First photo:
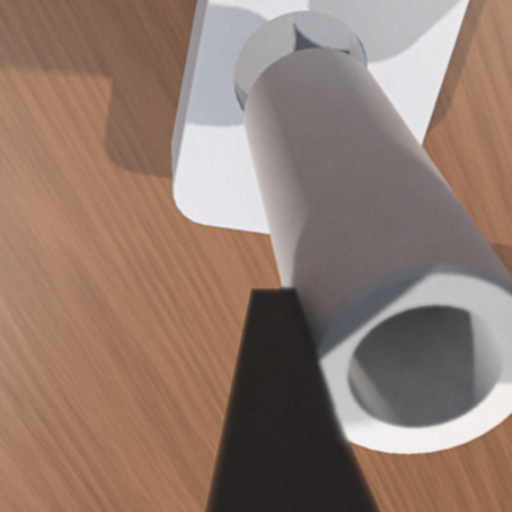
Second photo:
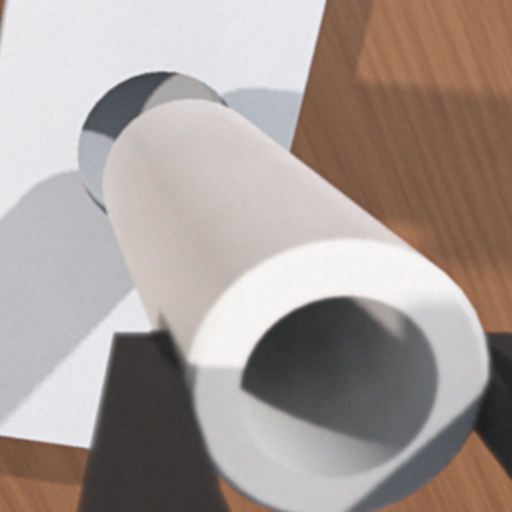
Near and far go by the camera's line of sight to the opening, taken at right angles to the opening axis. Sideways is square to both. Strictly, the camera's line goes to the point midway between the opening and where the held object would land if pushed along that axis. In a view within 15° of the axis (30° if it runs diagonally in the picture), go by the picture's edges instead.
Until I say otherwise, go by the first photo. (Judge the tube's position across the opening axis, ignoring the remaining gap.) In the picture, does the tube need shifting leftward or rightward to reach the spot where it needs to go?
It needs shifting rightward.
